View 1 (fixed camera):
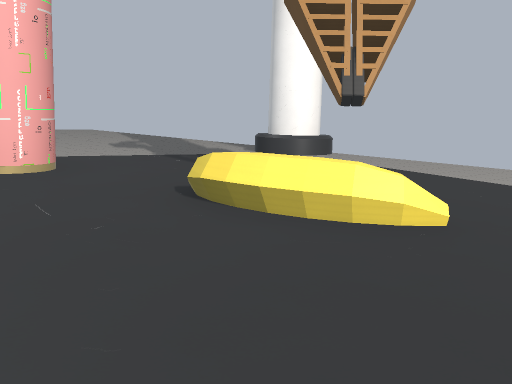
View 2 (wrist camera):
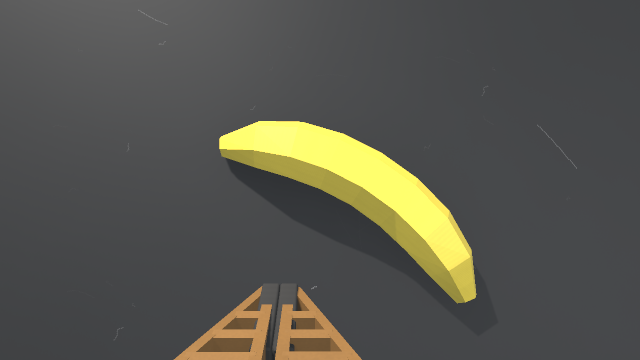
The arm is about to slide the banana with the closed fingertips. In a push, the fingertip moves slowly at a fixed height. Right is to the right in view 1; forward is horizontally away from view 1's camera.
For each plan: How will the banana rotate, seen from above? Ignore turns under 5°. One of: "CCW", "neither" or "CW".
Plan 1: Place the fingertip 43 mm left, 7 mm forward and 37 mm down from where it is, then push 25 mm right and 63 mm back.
CW
